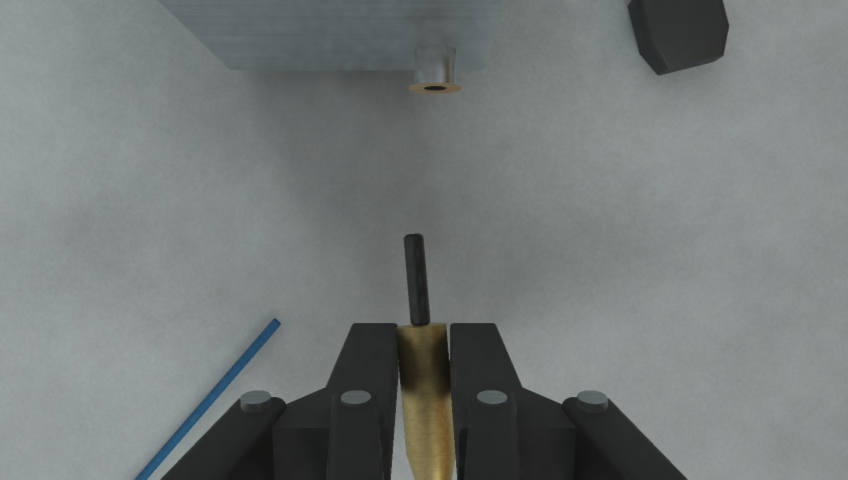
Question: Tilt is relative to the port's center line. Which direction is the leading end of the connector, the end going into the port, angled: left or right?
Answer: left
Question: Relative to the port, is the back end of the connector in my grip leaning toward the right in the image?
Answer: Yes
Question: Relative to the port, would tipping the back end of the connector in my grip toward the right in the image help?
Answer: No
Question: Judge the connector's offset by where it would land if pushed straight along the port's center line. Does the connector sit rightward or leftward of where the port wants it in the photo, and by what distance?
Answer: Leftward, 4.3 mm
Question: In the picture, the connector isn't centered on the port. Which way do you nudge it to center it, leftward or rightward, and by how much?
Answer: Rightward, 4.3 mm
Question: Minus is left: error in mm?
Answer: -4.3 mm
